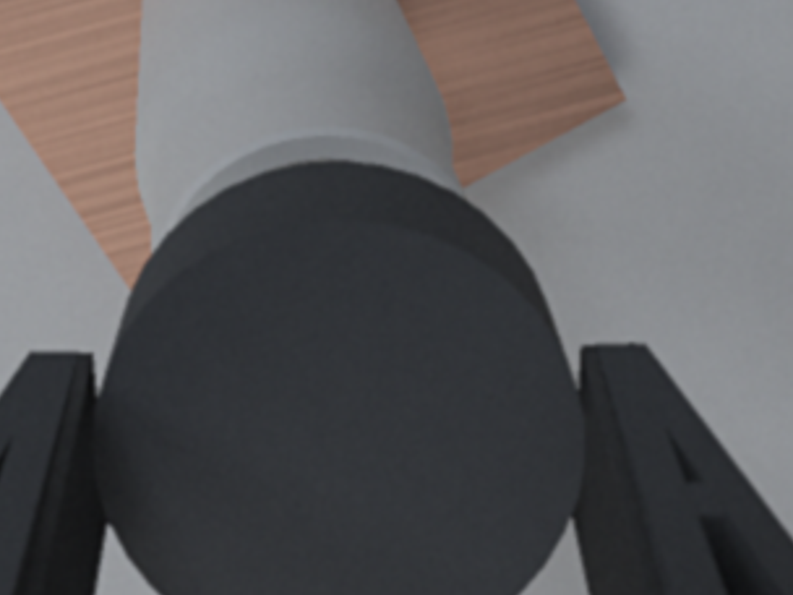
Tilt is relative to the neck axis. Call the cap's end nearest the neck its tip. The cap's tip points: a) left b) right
b
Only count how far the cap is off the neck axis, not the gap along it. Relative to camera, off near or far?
Near
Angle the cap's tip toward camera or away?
toward
